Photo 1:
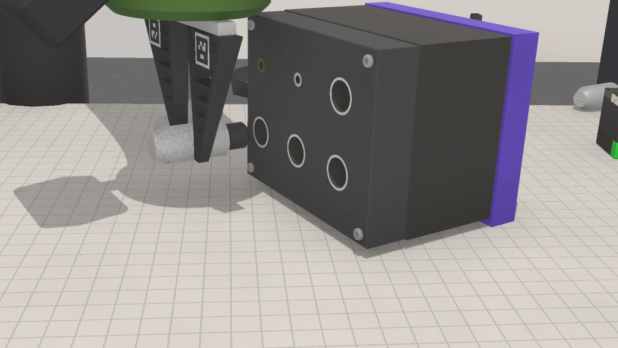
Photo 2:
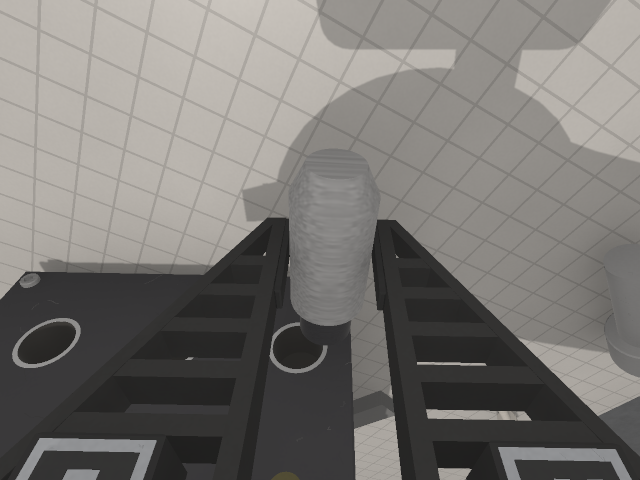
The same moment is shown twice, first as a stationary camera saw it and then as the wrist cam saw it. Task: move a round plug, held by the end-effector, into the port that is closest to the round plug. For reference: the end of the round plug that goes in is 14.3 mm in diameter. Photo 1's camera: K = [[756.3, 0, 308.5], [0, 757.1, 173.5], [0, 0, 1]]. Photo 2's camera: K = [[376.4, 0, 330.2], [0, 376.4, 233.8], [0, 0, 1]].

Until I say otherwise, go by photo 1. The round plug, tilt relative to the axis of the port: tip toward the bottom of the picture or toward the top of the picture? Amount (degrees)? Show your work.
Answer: Tip at (245, 134)
50 mm back along its center line: (158, 146)
If it were straight, that would be at (159, 147)
The difference has a component of 1.3 px toward the top of the picture
At about 1.95 px/mm, that's 1.3 / 1.95 = 0.7 mm
Its back end leans asin(0.7 / 50) = 1° that way, so its tip points toward the bottom of the picture
Answer: 1° down
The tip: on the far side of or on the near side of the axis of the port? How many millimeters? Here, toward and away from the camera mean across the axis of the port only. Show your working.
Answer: Photo 1: tip at (245, 134), port at (260, 132)
Photo 2: tip at (325, 328), port at (298, 346)
Let g be the gap along the axis, d the offset away from photo 1's camera, and s the offset downward in photo 1
s ≈ 0.0 mm
In photo 1 it looks 8.2 mm out along the axis: 0.88 g + 0.47 d = 8.2
In photo 2 it looks 8.1 mm across the axis (right is positive): 0.98 d - 0.19 s = 8.1
Solving: g = 4.9 mm, d = 8.3 mm
Answer: 8.3 mm to the far side
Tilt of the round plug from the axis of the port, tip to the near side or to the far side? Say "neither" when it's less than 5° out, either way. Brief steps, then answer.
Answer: Tip at (245, 134)
50 mm back along its center line: (158, 146)
If it were straight, that would be at (159, 147)
The difference has a component of 1.3 px to the far side
At about 0.69 px/mm, that's 1.3 / 0.69 = 1.9 mm
Its back end leans asin(1.9 / 50) = 2° that way, so its tip points to the near side
Answer: neither
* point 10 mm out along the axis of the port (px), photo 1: (244, 134)
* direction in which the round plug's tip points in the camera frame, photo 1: [0.86, -0.15, 0.48]
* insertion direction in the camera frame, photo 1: [0.84, -0.16, 0.52]
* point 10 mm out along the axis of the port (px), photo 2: (296, 324)
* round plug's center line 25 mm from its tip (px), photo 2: (329, 266)
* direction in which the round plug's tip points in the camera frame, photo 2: [-0.05, 0.78, 0.63]
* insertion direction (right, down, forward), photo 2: [-0.01, 0.78, 0.63]
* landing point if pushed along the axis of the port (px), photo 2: (324, 338)
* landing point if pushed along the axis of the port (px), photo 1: (253, 133)
